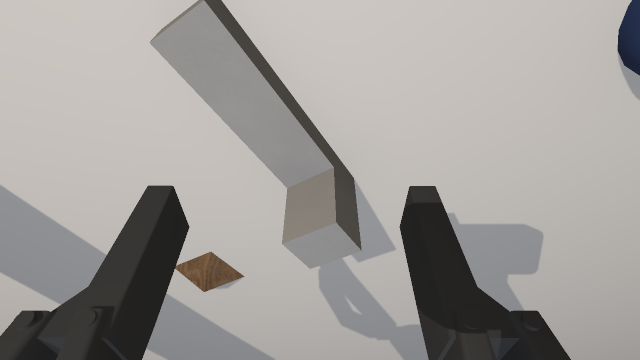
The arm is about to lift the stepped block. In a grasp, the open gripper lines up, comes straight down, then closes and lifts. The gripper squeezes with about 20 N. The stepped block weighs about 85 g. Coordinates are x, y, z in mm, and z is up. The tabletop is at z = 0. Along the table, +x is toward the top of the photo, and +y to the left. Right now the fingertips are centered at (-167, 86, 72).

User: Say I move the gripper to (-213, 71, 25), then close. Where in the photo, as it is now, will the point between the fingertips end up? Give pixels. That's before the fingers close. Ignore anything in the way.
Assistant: (329, 200)

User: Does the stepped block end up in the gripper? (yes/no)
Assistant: yes
